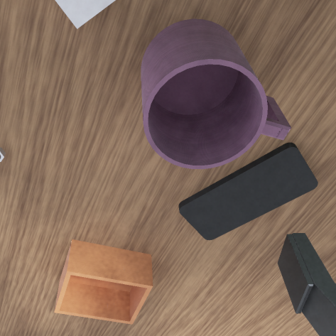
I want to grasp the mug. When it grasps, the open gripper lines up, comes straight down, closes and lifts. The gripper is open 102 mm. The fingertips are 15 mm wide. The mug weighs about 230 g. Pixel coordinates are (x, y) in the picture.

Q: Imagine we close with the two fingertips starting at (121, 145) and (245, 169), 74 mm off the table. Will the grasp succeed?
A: No.
